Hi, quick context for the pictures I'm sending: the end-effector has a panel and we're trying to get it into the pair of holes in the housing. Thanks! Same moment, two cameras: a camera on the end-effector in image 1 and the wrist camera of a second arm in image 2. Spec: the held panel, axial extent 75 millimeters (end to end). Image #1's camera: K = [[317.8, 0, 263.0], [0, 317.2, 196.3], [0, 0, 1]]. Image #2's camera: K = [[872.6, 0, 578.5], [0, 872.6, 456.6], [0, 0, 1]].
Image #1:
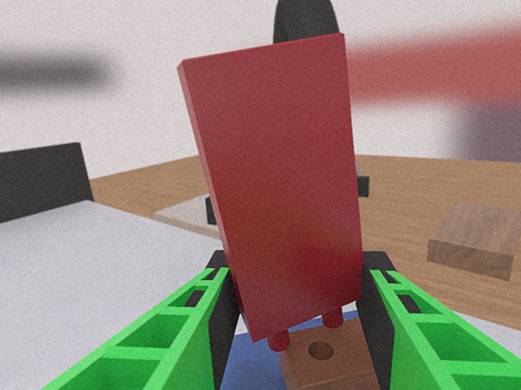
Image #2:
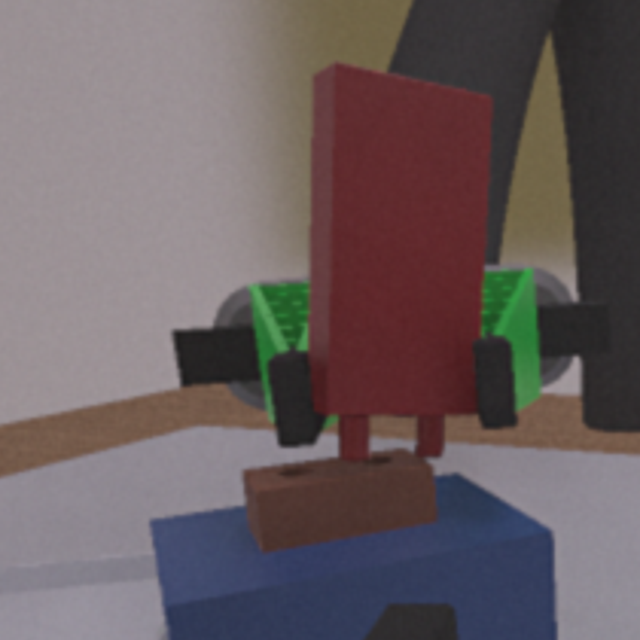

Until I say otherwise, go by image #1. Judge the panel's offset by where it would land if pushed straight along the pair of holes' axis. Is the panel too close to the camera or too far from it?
Too far

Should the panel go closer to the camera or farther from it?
Closer

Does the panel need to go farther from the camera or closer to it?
Closer to the camera, by 1.2 mm.

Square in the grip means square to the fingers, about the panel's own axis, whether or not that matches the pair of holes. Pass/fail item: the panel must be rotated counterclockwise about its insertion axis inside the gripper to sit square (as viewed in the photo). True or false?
False

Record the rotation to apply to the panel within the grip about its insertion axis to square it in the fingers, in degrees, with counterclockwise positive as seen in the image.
-24°

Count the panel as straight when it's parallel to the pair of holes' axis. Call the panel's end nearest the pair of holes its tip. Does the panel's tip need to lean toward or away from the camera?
It needs to lean toward the camera.

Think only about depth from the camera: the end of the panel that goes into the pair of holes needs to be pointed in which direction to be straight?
Toward the camera

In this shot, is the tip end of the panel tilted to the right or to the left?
It's tilted to the right.

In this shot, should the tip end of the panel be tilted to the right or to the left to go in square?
It should be tilted to the left.

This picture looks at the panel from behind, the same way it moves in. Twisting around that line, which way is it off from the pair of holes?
Counterclockwise.

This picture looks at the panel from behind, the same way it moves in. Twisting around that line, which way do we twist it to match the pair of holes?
Clockwise.

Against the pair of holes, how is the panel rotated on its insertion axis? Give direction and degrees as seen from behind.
Anticlockwise 6°

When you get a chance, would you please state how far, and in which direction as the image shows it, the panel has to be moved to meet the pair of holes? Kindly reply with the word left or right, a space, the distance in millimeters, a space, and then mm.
right 11.8 mm

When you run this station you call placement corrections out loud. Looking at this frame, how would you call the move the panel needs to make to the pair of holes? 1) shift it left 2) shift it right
2

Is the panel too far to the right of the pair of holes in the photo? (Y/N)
N
